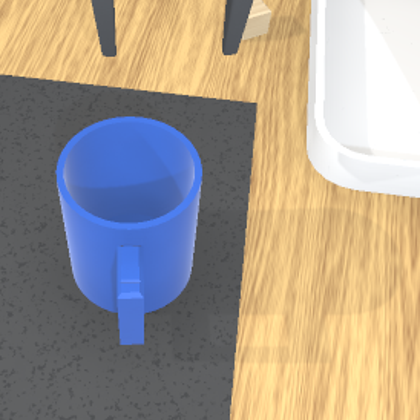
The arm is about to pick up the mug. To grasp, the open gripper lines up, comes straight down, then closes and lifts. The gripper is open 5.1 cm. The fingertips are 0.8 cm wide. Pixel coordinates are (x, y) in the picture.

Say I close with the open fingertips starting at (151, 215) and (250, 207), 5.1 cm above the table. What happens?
It's held firmly, and lifts cleanly.
